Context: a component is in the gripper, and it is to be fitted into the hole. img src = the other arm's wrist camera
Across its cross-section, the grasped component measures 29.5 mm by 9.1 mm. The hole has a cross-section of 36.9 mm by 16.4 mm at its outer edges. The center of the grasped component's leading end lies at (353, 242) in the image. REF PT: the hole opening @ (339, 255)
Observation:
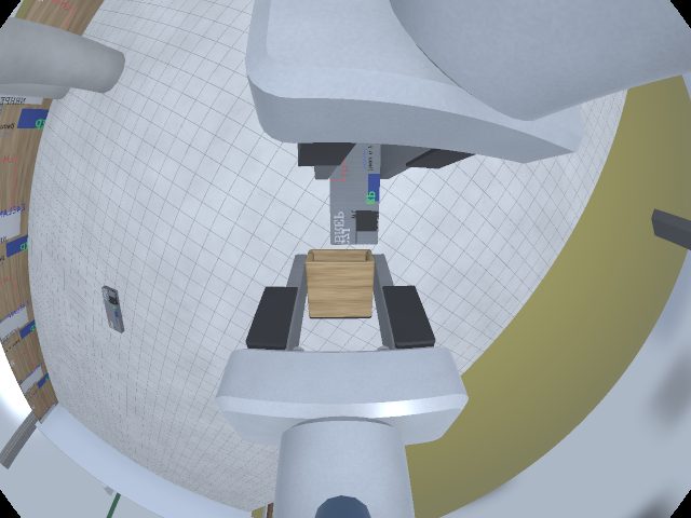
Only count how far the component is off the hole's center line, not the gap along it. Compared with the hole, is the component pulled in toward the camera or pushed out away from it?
Pulled in
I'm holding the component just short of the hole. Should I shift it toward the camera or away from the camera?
I should shift it away from the camera.
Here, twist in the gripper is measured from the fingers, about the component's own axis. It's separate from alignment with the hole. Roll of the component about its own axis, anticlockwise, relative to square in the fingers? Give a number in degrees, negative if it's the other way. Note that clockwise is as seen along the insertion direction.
-11
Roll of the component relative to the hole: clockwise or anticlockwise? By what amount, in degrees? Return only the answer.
0 degrees
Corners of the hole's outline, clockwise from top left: (313, 251), (365, 250), (368, 259), (311, 260)
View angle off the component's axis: 71 degrees
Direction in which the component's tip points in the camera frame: [0.00, 0.92, 0.38]
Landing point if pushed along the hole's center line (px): (353, 258)
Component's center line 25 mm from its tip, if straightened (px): (354, 204)
